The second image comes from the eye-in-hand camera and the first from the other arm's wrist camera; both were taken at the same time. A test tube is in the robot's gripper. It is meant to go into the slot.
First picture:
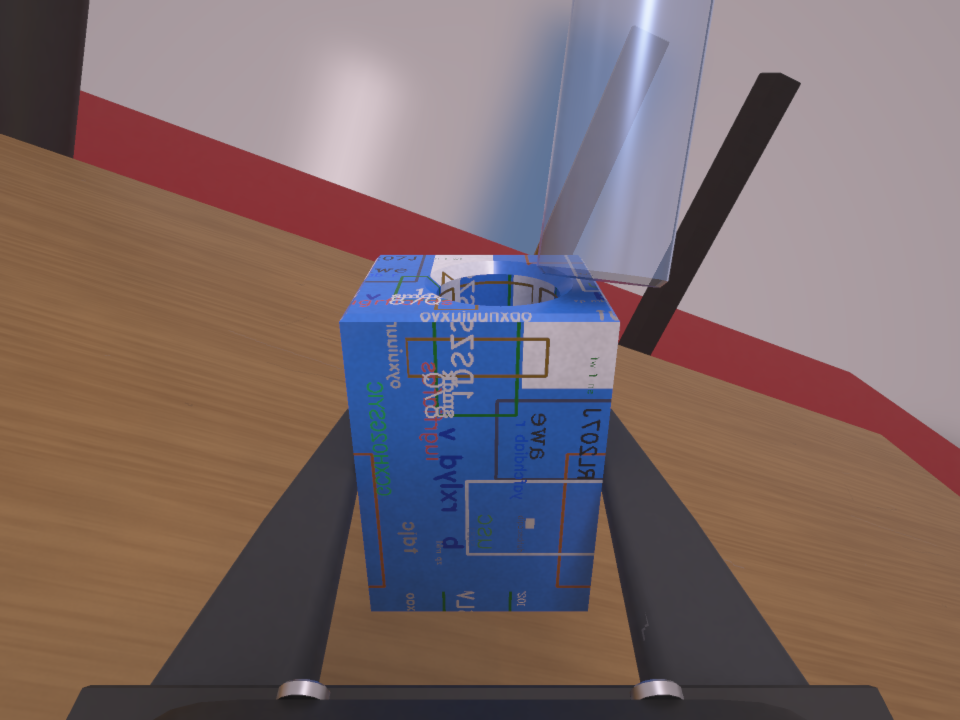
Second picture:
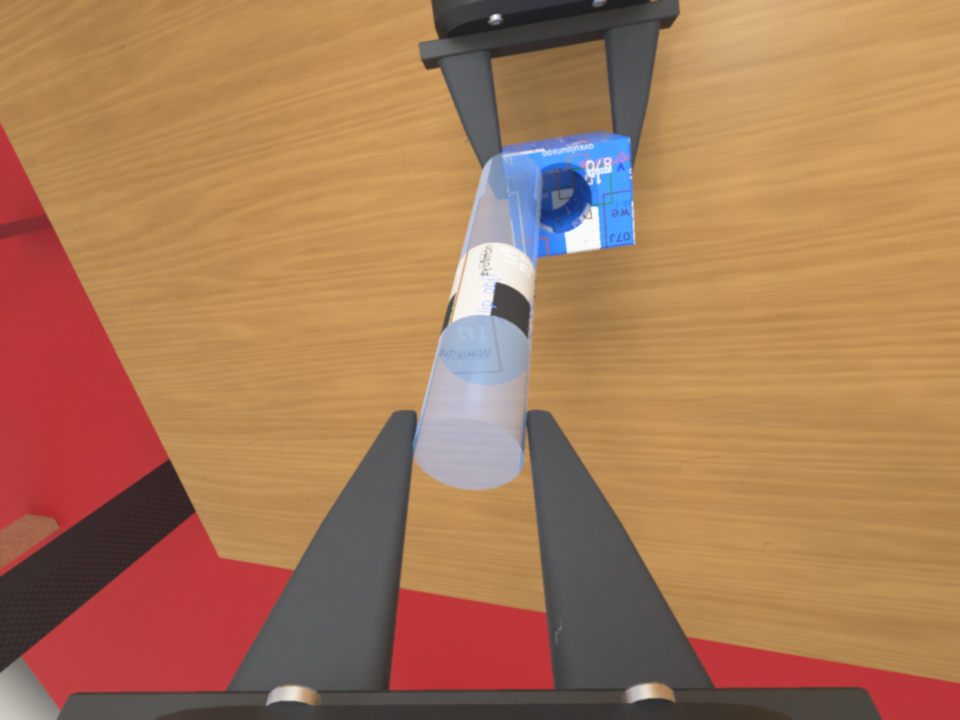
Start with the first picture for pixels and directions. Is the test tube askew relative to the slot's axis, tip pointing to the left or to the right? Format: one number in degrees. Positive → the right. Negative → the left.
-5
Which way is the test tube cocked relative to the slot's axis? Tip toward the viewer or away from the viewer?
Toward
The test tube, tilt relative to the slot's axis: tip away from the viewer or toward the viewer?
Toward
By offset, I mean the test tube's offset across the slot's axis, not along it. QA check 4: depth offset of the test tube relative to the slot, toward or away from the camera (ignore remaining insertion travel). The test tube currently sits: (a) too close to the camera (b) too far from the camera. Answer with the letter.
a
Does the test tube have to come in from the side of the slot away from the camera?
No
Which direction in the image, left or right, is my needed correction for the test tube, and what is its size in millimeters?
Left, 16 mm
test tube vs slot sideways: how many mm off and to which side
16 mm, right
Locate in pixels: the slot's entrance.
x=498, y=280
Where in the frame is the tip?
x=599, y=280
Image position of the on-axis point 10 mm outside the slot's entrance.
x=499, y=221
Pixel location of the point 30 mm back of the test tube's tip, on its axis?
x=630, y=74
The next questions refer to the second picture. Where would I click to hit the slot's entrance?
x=560, y=202
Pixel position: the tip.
x=511, y=180
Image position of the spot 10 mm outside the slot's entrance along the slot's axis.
x=563, y=207
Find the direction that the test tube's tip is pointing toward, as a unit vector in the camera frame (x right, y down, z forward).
[0.11, -0.66, 0.74]
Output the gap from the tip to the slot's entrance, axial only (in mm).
3 mm
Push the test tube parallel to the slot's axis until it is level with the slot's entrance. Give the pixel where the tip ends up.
x=511, y=179
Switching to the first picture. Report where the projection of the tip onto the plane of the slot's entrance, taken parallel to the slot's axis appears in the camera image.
x=597, y=299
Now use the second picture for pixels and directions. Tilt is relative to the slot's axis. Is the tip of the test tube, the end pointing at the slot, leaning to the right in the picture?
Yes
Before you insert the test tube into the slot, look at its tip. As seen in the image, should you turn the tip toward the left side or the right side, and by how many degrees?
The left side, 4 degrees
